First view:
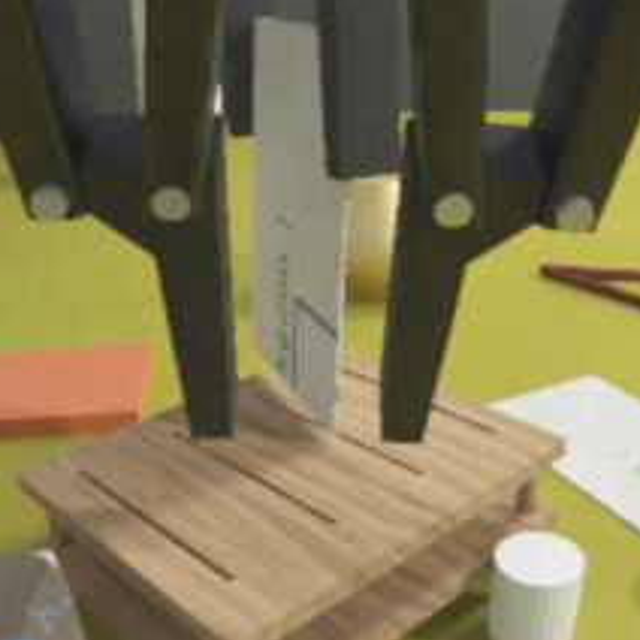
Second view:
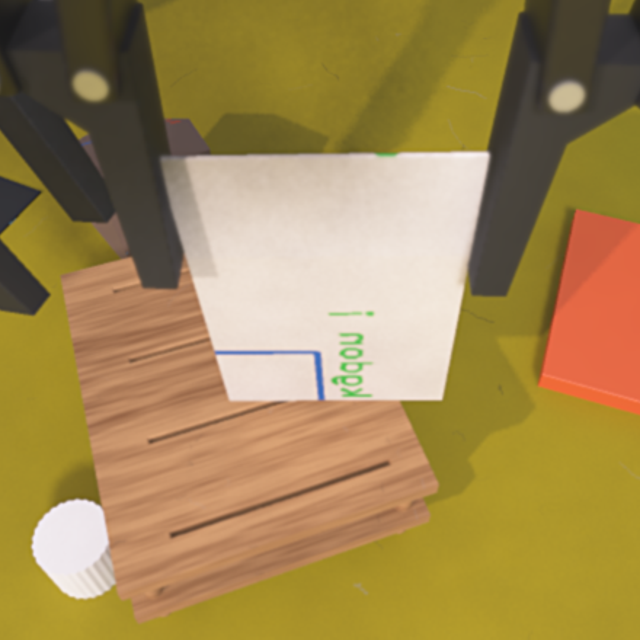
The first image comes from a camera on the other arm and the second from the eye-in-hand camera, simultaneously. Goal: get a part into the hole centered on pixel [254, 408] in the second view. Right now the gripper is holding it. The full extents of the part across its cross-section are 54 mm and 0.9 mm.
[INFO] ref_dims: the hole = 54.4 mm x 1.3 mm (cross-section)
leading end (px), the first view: [289, 386]
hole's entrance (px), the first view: [330, 430]
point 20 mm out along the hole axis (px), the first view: [328, 349]
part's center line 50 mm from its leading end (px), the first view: [294, 185]
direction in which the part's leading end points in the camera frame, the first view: [-0.03, 0.87, 0.50]
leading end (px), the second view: [335, 399]
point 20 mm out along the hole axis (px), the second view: [247, 366]
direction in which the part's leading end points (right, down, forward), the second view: [0.03, 0.57, 0.82]
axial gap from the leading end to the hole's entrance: 2.4 mm
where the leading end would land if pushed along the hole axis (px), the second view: [335, 403]
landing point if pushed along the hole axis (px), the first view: [290, 395]
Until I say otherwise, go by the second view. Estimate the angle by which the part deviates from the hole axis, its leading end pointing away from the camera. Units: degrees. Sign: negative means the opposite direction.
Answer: 2.8
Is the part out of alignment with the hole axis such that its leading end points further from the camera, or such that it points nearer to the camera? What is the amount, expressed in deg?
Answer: further, 2.8 deg
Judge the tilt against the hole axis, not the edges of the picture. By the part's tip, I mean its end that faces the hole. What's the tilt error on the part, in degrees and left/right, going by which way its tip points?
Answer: 2.2° right
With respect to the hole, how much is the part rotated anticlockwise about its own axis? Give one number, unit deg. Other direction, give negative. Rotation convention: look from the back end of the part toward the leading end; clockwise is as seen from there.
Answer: -20.3
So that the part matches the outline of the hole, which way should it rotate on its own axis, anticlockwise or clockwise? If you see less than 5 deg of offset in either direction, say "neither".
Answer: anticlockwise
